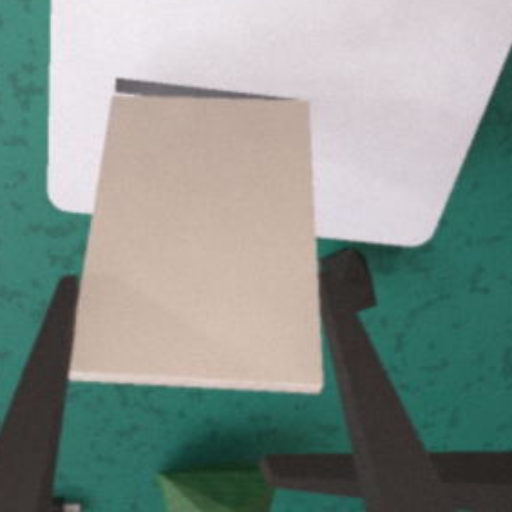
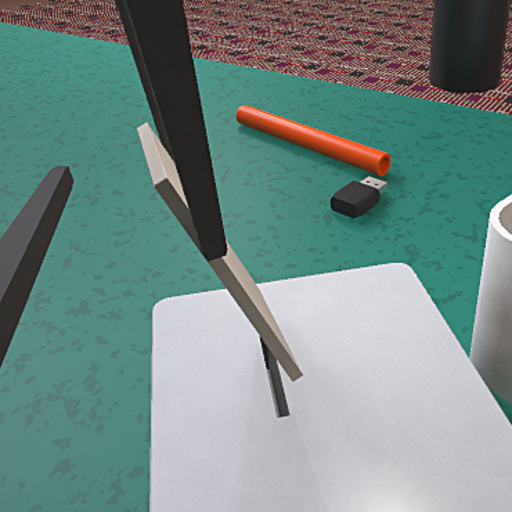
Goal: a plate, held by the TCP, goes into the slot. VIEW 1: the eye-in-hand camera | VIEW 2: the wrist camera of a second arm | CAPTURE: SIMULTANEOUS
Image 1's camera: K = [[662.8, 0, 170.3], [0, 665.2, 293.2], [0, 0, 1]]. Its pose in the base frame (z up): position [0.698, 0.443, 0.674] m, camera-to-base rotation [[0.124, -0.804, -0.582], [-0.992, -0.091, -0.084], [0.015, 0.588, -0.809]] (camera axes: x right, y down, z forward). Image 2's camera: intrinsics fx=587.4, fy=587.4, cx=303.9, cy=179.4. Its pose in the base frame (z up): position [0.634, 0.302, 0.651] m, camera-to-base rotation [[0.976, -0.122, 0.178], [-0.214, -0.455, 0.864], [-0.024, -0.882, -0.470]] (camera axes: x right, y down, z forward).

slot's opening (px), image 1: (207, 96)
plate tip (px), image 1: (209, 102)
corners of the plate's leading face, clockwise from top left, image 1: (111, 94), (309, 99), (306, 111), (113, 105)
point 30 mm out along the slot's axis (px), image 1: (217, 151)
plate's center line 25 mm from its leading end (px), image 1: (204, 196)
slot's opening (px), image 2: (270, 358)
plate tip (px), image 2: (274, 331)
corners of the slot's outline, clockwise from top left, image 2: (254, 312), (264, 310), (290, 415), (277, 418)
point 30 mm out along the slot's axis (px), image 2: (264, 273)
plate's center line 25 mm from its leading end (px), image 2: (231, 268)
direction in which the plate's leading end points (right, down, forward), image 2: [0.42, 0.77, 0.47]
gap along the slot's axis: 9.4 mm
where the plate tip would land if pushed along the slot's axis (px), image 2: (276, 356)
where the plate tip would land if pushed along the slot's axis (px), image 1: (206, 87)

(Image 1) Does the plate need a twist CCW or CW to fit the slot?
It needs an 8.3° twist CW.

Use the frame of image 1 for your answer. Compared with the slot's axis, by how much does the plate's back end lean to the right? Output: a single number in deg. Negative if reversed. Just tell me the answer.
-9.3

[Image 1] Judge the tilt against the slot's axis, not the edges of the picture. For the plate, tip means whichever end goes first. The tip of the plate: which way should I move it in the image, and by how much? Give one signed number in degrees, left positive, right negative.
9.3°

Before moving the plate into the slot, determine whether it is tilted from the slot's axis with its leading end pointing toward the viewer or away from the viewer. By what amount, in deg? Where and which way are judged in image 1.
toward, 22.2°

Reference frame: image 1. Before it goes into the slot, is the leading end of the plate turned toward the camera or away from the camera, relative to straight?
toward

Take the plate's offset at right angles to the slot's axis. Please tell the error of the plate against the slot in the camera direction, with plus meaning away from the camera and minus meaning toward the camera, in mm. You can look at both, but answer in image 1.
-1.9 mm

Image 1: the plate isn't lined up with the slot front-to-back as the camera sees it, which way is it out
forward, toward the camera
